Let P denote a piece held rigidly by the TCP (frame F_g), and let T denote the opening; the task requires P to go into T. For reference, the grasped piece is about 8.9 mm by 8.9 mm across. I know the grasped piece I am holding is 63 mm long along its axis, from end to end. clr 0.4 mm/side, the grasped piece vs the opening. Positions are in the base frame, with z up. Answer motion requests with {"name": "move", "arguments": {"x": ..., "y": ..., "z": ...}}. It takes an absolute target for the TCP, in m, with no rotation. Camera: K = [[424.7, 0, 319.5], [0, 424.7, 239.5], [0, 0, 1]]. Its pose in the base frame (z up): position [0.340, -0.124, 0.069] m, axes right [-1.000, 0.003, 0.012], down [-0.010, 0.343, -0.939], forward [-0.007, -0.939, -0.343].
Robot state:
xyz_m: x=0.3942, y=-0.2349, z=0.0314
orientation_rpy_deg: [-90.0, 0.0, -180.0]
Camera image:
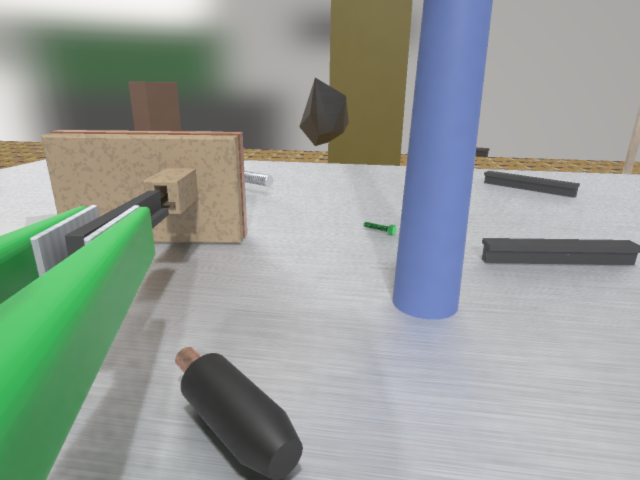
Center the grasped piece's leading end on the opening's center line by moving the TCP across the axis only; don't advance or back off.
{"name": "move", "arguments": {"x": 0.3942, "y": -0.2349, "z": 0.0314}}
